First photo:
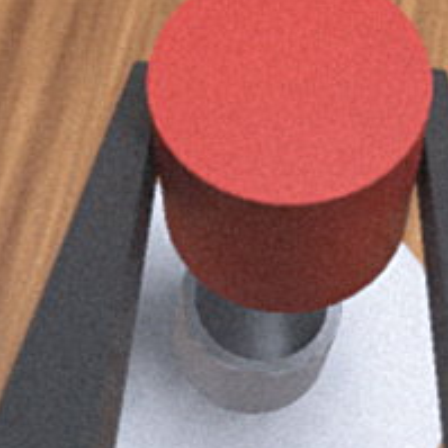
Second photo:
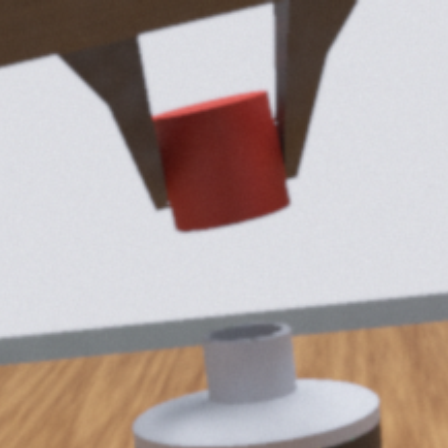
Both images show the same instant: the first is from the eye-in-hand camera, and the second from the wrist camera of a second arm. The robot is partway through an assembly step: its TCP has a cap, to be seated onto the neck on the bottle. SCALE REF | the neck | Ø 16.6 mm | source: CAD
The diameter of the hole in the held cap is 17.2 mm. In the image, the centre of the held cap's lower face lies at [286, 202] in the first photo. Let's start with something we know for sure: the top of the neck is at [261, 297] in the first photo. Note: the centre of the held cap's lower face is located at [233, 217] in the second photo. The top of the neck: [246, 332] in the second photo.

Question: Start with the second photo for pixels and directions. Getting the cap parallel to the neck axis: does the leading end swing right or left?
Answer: left

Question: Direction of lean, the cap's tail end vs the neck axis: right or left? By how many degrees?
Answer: left, 6 degrees
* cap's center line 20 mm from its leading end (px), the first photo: [289, 80]
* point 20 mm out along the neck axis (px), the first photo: [285, 208]
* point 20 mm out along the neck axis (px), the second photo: [234, 223]
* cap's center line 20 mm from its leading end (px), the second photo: [208, 106]
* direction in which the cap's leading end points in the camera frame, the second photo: [0.22, 0.92, 0.32]
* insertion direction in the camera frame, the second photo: [0.12, 0.94, 0.32]
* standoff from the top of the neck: 21.0 mm
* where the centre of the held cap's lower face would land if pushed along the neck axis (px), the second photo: [245, 332]
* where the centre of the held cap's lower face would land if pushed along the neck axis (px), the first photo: [261, 296]
